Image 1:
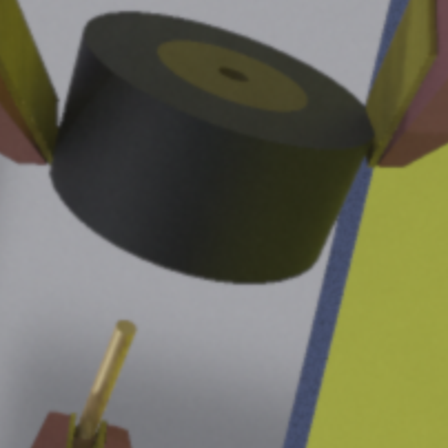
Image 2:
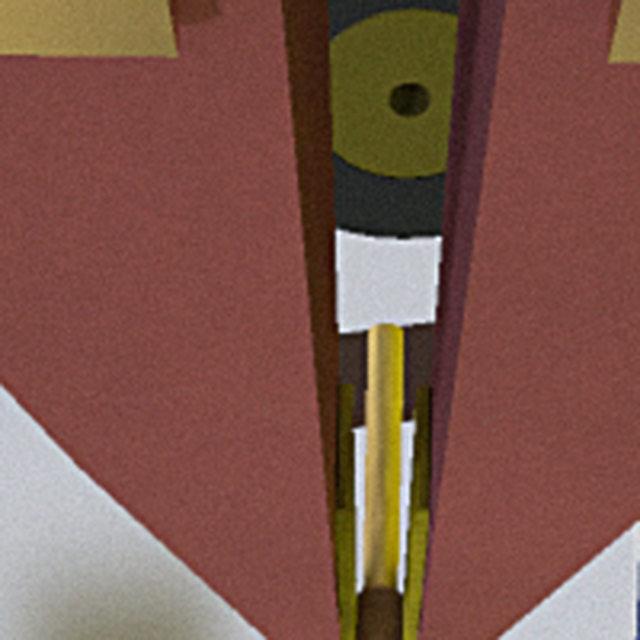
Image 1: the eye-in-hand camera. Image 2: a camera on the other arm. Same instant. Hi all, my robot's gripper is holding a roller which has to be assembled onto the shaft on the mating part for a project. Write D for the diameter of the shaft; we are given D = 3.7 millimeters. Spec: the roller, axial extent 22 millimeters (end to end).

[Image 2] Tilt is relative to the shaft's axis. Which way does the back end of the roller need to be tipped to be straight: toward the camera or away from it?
The back end needs to be tipped toward the camera.
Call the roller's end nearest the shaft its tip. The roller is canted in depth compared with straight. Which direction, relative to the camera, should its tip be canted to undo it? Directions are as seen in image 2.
Away from the camera
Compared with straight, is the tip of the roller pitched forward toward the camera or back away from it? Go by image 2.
The tip is pitched forward toward the camera.
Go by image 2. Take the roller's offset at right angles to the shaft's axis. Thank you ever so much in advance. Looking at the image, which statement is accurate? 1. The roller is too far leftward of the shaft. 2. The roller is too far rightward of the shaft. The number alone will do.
2
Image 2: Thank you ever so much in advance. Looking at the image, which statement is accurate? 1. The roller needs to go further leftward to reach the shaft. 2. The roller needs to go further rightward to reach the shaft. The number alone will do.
1
